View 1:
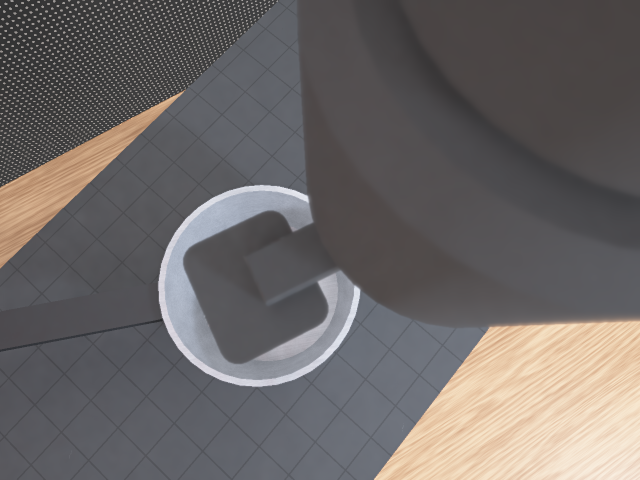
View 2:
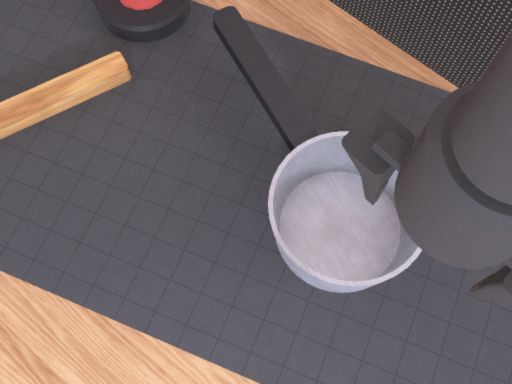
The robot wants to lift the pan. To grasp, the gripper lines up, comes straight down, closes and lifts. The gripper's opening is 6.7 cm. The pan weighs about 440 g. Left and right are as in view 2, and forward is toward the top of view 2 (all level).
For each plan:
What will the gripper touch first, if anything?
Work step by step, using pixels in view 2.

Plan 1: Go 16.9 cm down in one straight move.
Path of the gripper's tip: (421, 244) to (365, 302)
Height above the table: 15.7 cm to -1.2 cm
After 15.4 cm, a finger hits the pan at (334, 270).
Answer: The pan
